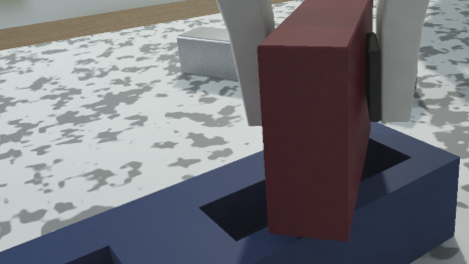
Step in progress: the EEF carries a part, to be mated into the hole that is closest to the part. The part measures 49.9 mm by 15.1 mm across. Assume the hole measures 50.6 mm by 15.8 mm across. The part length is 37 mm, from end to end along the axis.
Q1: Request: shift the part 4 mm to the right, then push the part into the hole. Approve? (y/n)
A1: No. That move goes the wrong way. Turn the part 40° clockwise, as seen from its tail end. Shift the part 4 mm to the left. Then push it straight in.
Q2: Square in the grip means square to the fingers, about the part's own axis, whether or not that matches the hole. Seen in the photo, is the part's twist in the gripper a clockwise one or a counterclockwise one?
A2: It's a clockwise twist.
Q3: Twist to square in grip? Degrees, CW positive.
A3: -8°
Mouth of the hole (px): x=311, y=181
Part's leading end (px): x=328, y=174
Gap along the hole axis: 2 mm
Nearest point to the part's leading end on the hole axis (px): x=310, y=173
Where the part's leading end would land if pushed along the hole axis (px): x=328, y=181
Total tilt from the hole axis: 2°
